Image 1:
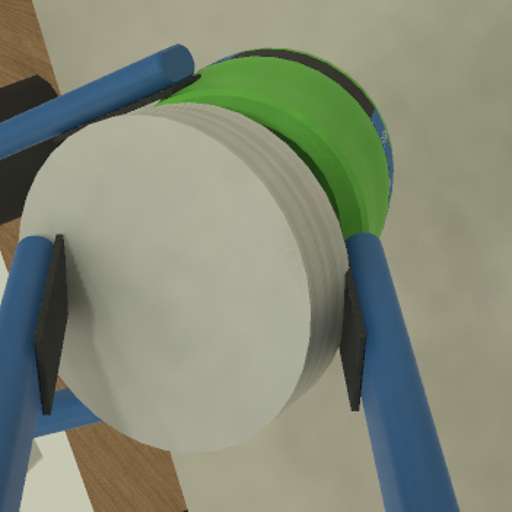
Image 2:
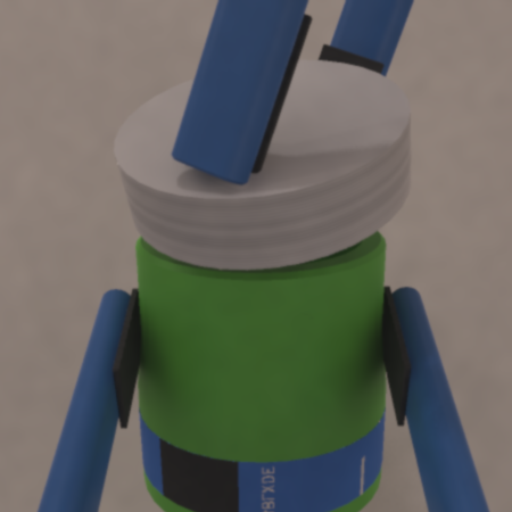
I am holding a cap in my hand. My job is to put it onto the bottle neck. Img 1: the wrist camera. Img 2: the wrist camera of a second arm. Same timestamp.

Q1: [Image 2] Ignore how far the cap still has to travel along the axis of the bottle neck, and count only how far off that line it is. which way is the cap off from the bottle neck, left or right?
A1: right
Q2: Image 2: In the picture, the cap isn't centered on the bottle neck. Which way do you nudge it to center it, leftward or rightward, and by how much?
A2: Leftward, 1.8 mm
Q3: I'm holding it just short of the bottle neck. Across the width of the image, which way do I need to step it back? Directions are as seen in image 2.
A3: To the left.
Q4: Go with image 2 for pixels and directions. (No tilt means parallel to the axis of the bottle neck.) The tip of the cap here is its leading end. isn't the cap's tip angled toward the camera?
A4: no
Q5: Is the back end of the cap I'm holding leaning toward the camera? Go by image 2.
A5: Yes.
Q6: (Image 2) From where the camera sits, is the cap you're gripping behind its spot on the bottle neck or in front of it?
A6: In front
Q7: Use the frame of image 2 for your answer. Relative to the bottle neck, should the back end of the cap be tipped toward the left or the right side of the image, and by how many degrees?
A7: Toward the right side, 7.3 degrees
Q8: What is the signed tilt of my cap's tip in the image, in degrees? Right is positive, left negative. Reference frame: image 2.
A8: 7.3°
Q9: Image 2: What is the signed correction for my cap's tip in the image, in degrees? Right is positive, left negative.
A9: -7.3°
